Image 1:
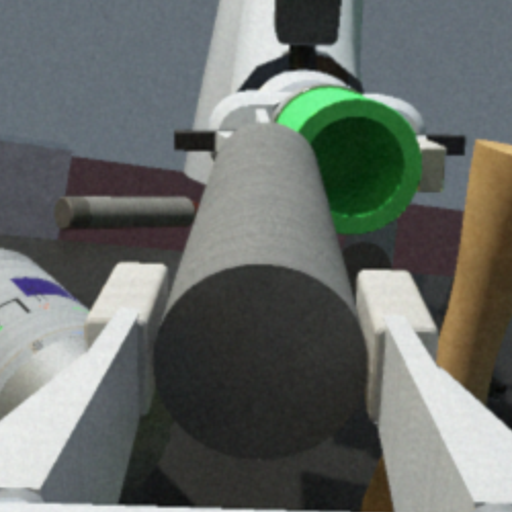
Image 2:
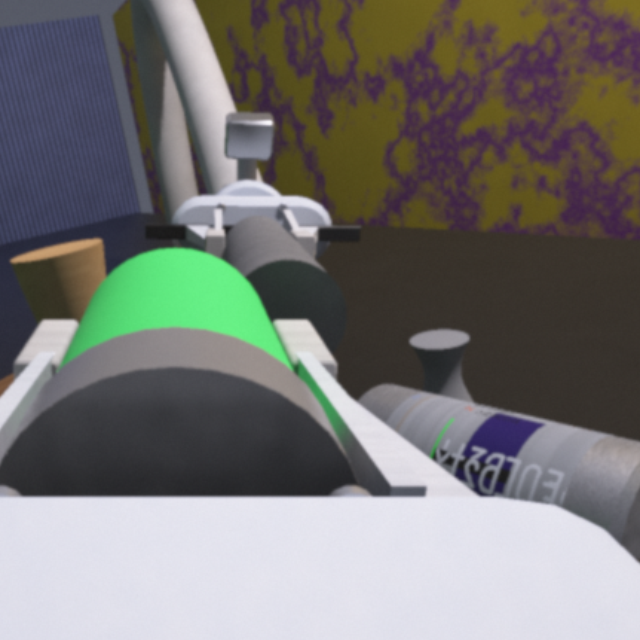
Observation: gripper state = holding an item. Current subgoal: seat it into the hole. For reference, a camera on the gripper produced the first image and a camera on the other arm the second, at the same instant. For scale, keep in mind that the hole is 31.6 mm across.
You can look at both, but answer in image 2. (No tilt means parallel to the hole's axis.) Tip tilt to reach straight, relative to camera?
5° away from the camera.

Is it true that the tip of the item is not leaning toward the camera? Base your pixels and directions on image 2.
No

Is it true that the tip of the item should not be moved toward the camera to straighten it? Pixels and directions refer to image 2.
Yes

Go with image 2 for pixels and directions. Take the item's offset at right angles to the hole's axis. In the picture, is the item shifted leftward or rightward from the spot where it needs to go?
It's shifted rightward.

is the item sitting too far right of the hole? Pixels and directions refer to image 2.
yes

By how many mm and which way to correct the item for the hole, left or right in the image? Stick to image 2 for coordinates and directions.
27.5 mm left

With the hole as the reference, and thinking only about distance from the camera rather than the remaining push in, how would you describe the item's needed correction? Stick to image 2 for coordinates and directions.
Closer to the camera

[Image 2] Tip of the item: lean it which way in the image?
Right
